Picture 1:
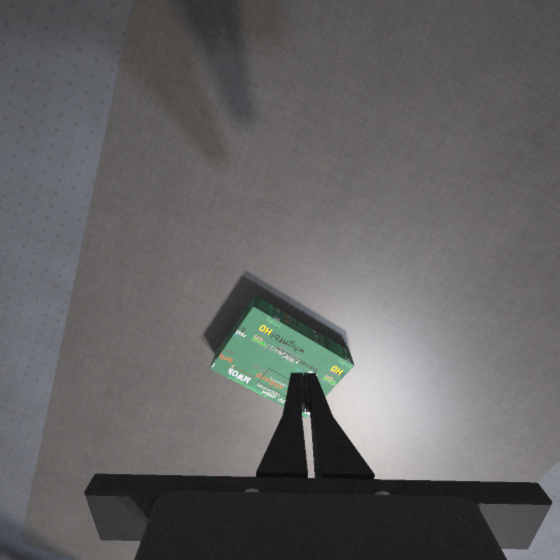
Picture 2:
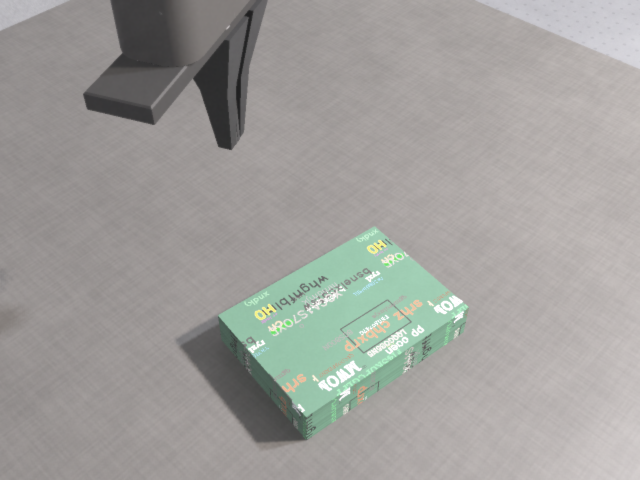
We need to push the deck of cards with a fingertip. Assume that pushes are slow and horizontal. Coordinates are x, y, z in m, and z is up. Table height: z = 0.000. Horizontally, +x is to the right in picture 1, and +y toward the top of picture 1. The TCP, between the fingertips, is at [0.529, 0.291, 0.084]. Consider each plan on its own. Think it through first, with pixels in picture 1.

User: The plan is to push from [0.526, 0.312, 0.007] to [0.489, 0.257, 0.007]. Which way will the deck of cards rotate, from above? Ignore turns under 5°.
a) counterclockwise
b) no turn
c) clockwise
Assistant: Center of mass: [281, 359]
Path: [293, 271] to [240, 343]
Looking along the push, its line passes 0.032 m right of the center of mass.
Pushing on the right turns it counterclockwise.
Answer: a

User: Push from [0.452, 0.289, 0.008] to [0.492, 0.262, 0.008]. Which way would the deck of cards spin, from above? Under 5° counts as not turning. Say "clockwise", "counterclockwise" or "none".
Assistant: Center of mass: [281, 359]
Path: [182, 303] to [243, 337]
The line of the push goes through the center of mass.
That leaves almost no lever to turn it.
Answer: none
